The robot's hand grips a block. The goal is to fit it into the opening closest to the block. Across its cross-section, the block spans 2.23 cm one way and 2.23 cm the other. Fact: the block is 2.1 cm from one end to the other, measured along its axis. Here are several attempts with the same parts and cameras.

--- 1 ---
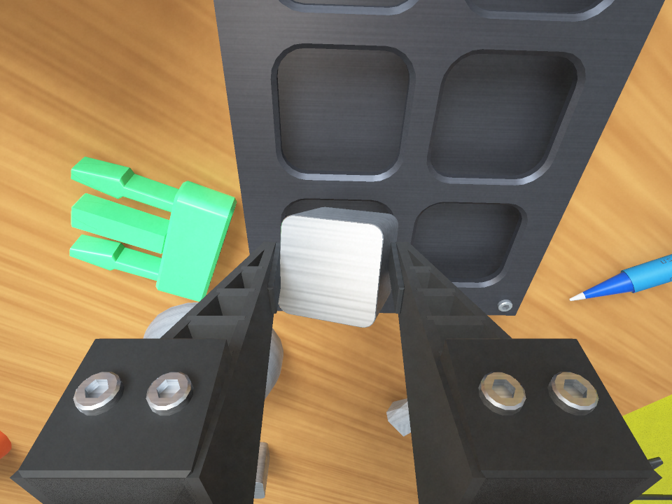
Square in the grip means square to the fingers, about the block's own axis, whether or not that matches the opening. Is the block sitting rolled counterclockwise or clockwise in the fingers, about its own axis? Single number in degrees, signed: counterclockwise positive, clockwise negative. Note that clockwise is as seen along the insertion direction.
-4

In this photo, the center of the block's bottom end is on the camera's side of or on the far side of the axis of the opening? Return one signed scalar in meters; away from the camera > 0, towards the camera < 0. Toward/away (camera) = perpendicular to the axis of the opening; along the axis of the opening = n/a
-0.0066

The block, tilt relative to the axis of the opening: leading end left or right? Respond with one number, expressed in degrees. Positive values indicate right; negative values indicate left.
16

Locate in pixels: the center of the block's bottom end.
(352,252)

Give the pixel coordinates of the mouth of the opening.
(336,245)

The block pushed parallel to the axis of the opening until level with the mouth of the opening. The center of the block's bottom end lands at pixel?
(351,227)

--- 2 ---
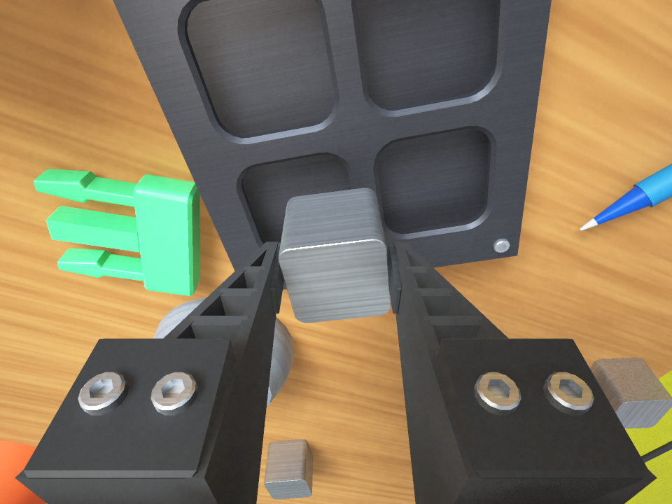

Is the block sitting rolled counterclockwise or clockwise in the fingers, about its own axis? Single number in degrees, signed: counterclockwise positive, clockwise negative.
8

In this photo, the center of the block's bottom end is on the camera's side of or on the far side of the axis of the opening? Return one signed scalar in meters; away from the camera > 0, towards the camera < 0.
-0.0019

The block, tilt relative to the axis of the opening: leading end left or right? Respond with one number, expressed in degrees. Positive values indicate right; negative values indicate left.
0

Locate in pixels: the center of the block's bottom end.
(336,229)

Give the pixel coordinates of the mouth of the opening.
(301,210)

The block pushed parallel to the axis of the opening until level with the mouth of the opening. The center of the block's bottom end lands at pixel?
(335,205)

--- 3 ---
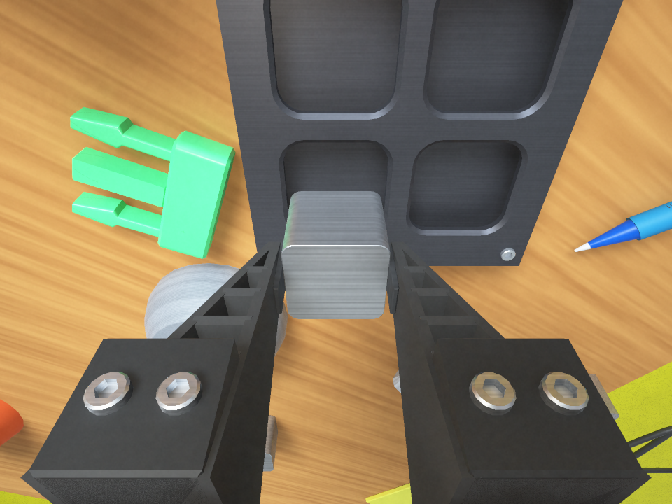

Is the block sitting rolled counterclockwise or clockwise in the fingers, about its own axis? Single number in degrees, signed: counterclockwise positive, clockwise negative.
0

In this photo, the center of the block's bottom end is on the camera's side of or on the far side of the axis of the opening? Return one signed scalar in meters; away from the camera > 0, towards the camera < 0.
0.0000

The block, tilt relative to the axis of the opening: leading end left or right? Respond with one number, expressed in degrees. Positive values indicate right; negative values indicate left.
0

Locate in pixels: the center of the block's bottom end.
(335,228)

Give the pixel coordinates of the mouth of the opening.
(335,191)

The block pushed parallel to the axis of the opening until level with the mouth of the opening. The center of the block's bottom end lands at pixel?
(335,191)
